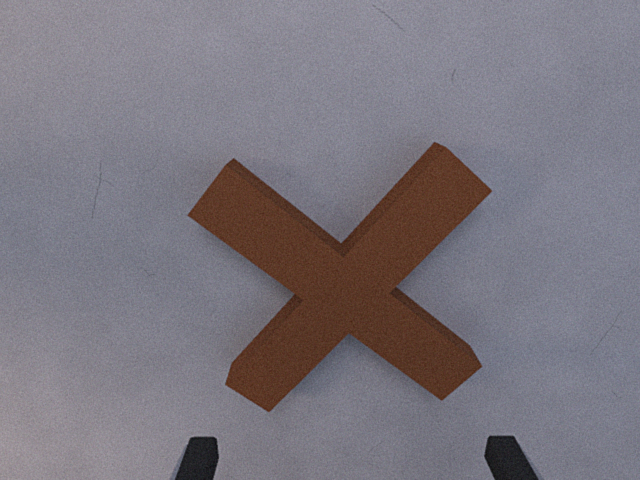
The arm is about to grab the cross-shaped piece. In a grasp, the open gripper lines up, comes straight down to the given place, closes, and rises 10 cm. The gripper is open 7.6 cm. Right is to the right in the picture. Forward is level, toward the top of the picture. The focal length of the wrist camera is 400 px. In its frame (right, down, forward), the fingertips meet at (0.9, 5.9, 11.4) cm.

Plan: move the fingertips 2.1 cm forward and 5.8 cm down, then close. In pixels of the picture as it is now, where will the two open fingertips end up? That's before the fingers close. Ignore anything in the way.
(246, 286) and (435, 285)

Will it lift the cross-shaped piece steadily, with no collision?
Yes
